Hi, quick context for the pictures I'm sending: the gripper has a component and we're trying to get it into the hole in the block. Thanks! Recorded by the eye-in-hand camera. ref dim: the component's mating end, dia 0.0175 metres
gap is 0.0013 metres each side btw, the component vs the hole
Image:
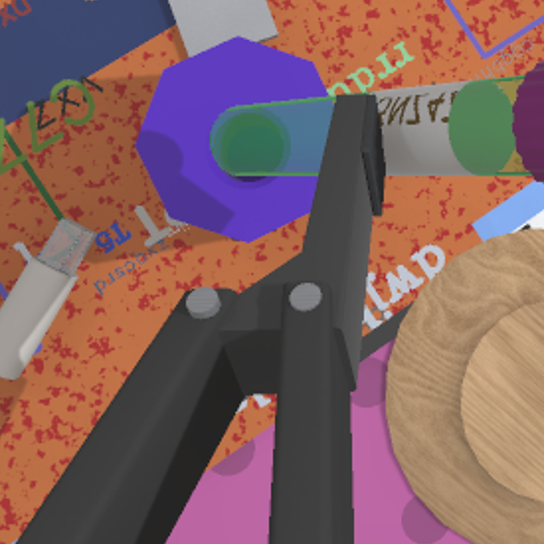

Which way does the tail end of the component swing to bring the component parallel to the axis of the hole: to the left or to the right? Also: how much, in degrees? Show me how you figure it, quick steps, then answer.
Tip at (239, 141)
50 mm back along its center line: (361, 134)
If it were straight, that would be at (222, 126)
The difference has a component of 139.0 px to the right
At about 4.99 px/mm, that's 139.0 / 4.99 = 27.9 mm
Its tail end leans asin(27.9 / 50) = 34° that way, so its tip points to the left
Answer: Left, 34°
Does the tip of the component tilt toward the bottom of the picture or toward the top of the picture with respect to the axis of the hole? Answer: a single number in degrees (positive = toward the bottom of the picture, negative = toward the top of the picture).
-1
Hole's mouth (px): (248, 146)
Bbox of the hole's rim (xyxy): [212, 112, 283, 182]
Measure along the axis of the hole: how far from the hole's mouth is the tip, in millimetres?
Hard to tell when looking along the axis: roughly 24 to 52 mm. A look from the side would settle it.
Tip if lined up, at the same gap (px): (239, 139)
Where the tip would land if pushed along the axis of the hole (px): (248, 148)
